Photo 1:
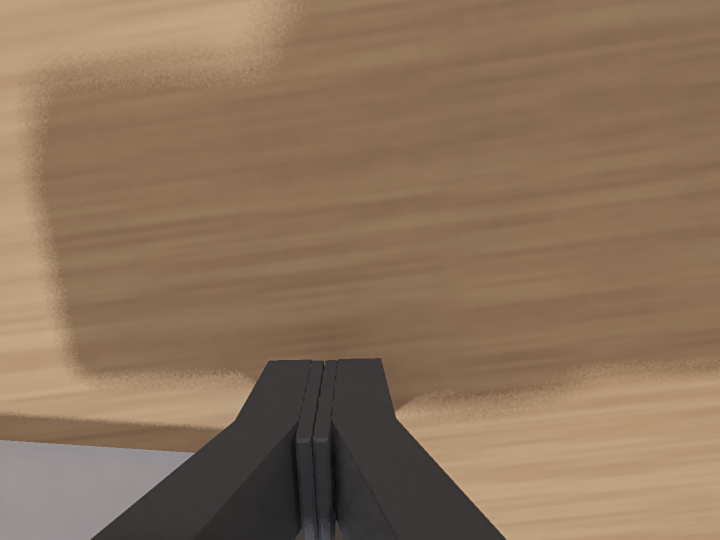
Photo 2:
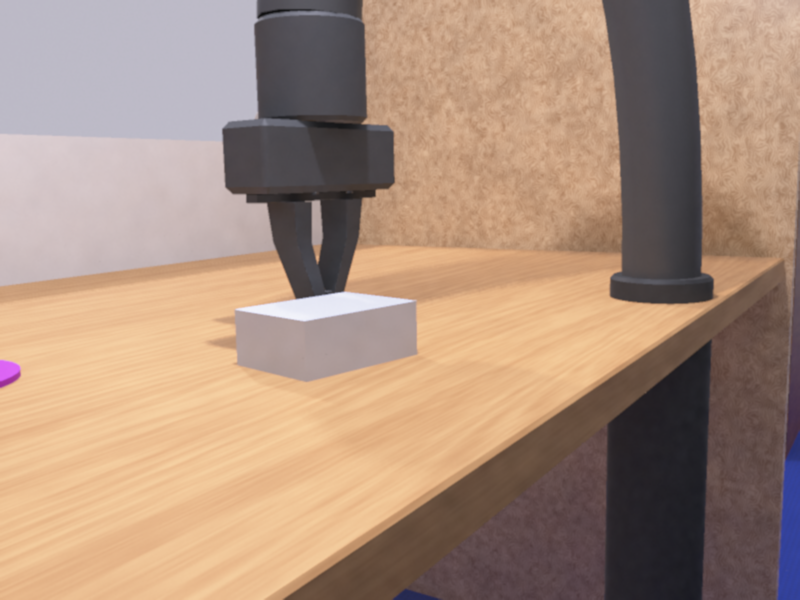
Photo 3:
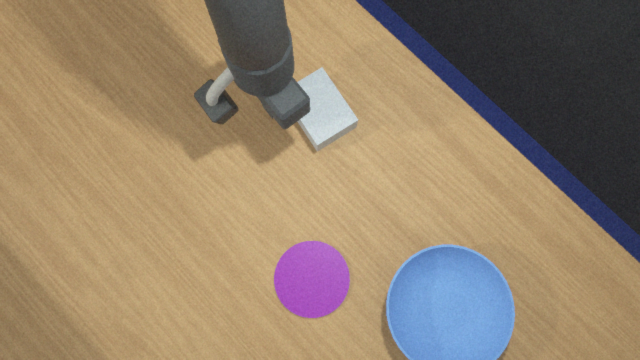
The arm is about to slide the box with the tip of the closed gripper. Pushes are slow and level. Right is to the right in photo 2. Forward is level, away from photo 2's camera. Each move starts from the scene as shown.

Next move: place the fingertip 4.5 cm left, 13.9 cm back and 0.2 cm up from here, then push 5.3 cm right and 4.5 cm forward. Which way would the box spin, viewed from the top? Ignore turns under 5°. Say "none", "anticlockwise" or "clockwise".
anticlockwise

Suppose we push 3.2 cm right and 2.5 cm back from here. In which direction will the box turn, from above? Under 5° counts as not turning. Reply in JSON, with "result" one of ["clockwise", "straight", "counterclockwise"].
{"result": "clockwise"}

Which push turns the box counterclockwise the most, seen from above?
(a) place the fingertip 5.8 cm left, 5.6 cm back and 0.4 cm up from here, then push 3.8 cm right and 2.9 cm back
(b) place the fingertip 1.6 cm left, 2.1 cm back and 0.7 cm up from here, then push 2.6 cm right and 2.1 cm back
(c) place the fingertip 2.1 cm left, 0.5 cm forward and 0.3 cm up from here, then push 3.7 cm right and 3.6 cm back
(a)

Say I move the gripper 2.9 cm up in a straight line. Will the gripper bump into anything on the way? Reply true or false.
false

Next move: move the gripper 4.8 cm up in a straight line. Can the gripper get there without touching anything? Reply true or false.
true
